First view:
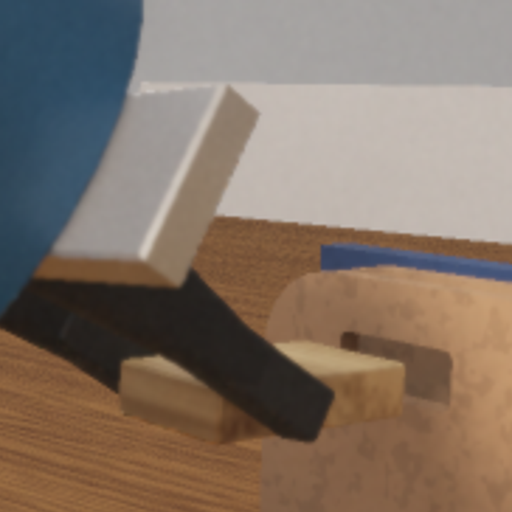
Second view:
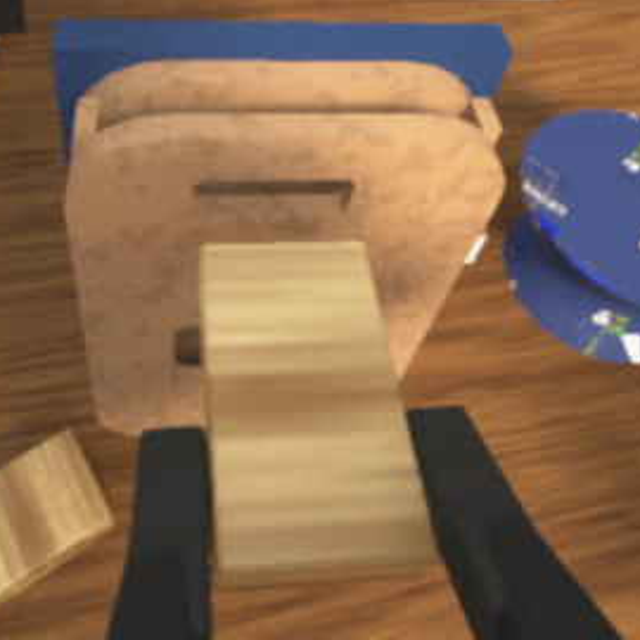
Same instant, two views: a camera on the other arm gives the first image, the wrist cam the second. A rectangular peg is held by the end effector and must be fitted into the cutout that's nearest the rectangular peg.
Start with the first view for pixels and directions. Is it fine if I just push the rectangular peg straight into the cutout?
Yes. It's lined up and straight, so push it straight in.

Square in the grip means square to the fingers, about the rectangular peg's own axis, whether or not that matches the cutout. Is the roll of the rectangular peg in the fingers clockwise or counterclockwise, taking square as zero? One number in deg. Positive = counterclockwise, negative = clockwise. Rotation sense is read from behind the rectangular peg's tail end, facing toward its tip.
-5
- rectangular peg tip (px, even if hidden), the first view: (351, 377)
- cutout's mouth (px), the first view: (393, 370)
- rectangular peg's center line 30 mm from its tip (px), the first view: (206, 396)
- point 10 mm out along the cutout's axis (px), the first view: (349, 377)
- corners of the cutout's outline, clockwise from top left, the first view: (340, 329), (453, 351), (450, 413), (338, 387)
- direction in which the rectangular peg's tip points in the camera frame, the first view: [0.79, -0.07, 0.61]
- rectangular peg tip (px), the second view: (279, 257)
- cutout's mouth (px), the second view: (272, 200)
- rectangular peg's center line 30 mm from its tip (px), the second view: (313, 494)
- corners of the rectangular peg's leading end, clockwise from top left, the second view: (204, 243), (359, 240), (349, 269), (202, 272)
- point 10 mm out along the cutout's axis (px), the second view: (280, 259)
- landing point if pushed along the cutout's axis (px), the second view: (272, 200)
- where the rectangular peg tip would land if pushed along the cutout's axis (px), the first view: (393, 370)
